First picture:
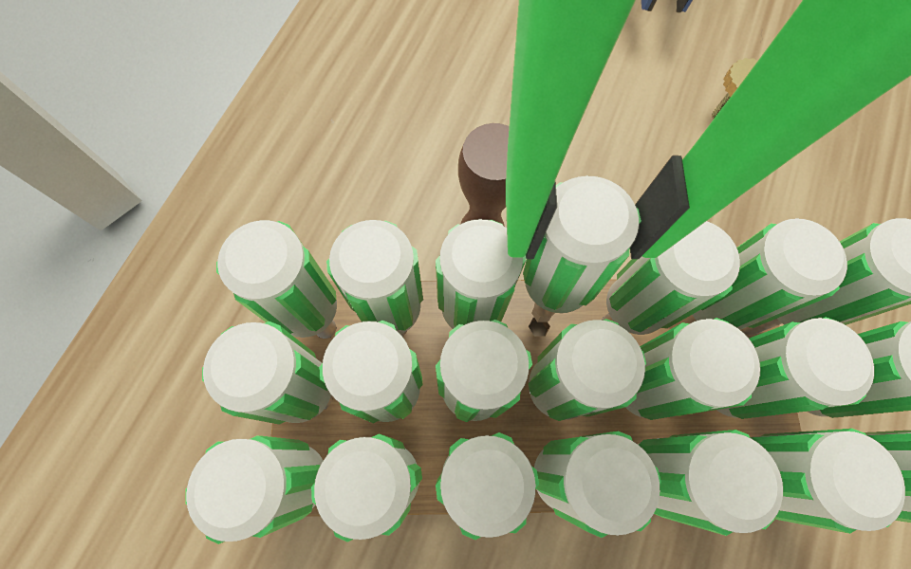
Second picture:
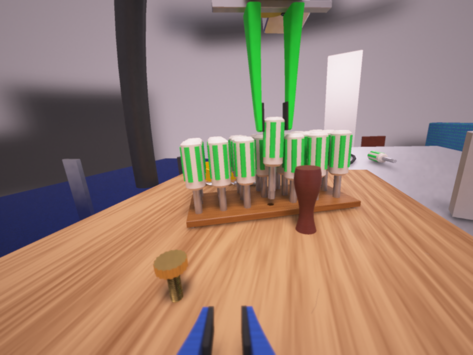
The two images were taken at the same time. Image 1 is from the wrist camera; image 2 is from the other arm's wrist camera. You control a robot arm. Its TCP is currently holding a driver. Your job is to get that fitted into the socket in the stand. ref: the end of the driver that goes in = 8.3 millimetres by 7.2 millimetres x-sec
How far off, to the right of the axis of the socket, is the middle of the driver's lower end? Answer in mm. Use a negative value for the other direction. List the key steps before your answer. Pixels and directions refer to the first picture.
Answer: Tip at x=542, y=313, socket at x=539, y=326
Gap along the axis ≈ 8.6 mm
Pushed straight in, it lands at x=538, y=318
Its miss has a component of 0.5 px to the left
Scale that way ≈ 2.52 px/mm
Offset = 0.5 / 2.52 = 0.2 mm
So: -0.2

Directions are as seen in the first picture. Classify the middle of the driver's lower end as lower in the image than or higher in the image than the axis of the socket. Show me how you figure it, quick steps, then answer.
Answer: Tip at x=542, y=313, socket at x=539, y=326
Gap along the axis ≈ 8.6 mm
Pushed straight in, it lands at x=538, y=318
Its miss has a component of 7.8 px toward the top of the picture
Scale that way ≈ 2.46 px/mm
Offset = 7.8 / 2.46 = 3.2 mm
So: higher

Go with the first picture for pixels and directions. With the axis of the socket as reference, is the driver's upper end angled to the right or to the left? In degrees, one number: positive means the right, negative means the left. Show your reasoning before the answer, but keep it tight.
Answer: Tip at x=542, y=313
50 mm back along its center line: x=563, y=270
If it were straight, that would be at x=572, y=269
The difference has a component of 8.7 px to the left
At about 3.42 px/mm, that's 8.7 / 3.42 = 2.5 mm
Its upper end leans asin(2.5 / 50) = 3° that way, so its tip points to the right
So: -3
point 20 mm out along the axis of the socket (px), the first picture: x=548, y=313
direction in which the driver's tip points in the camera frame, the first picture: [0.03, 0.30, 0.95]
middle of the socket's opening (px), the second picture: x=270, y=204
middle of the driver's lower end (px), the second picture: x=271, y=198
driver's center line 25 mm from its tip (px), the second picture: x=272, y=177
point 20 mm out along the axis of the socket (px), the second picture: x=270, y=188
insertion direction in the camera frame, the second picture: [0.06, 0.96, 0.26]
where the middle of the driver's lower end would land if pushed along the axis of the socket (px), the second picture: x=271, y=205

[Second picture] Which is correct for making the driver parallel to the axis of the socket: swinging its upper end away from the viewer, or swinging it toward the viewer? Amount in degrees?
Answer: 1 degree toward
